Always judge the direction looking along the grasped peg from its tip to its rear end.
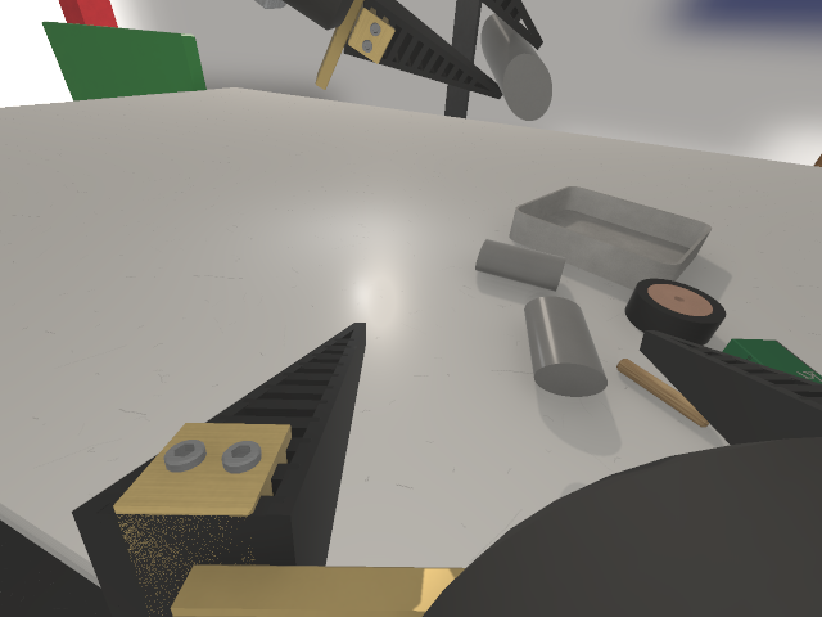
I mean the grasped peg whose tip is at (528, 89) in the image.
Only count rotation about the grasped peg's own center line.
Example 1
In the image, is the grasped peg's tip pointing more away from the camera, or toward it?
Toward
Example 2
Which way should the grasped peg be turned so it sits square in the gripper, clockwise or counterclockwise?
Counterclockwise
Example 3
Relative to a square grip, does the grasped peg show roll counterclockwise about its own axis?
No
